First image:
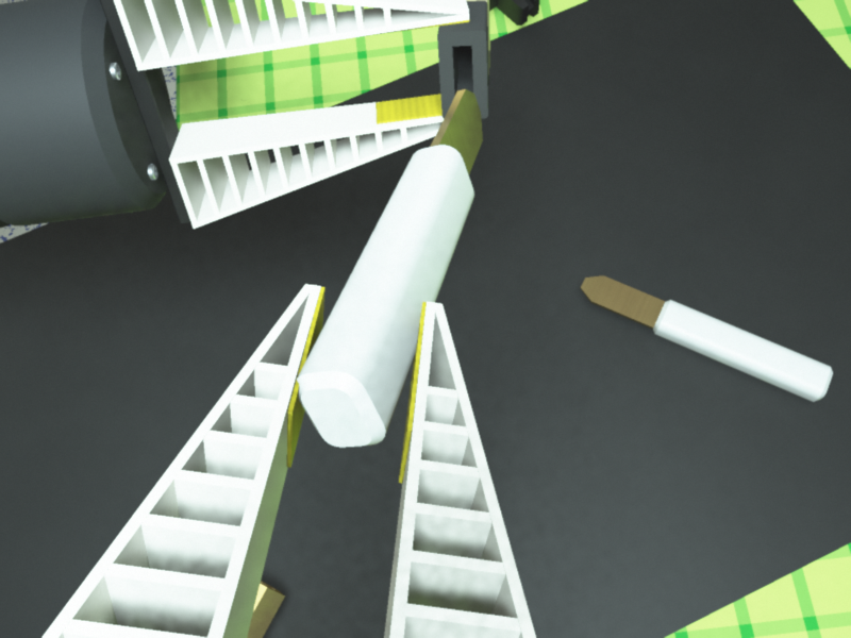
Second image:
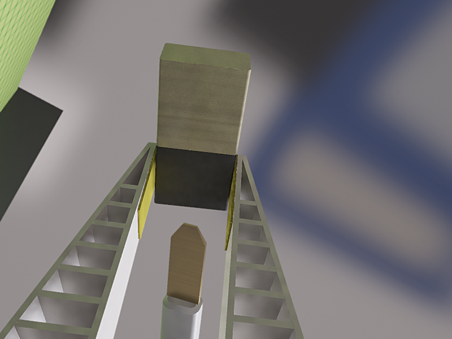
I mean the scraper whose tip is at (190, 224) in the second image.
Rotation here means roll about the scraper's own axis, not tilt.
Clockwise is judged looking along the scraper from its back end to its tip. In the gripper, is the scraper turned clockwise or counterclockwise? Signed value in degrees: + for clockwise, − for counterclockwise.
-27
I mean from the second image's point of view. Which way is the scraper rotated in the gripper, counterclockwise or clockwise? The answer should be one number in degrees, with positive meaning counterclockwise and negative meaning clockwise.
-27
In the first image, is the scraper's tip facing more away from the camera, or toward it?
away
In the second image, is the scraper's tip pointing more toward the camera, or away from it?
toward
